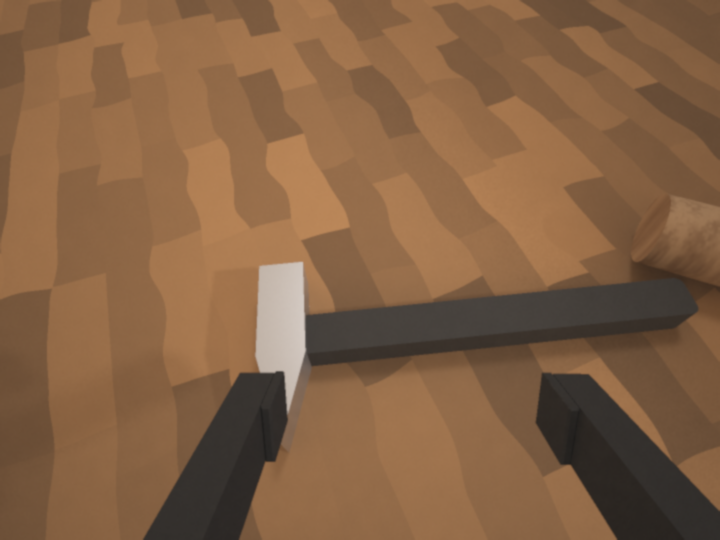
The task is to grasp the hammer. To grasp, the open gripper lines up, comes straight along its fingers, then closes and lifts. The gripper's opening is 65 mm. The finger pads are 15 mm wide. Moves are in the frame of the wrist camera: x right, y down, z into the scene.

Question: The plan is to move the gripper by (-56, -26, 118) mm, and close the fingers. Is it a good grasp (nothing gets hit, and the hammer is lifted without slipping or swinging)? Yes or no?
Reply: Yes

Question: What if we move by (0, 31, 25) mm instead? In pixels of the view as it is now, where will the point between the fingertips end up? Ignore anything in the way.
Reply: (401, 469)

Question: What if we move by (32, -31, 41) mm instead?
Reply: (485, 274)
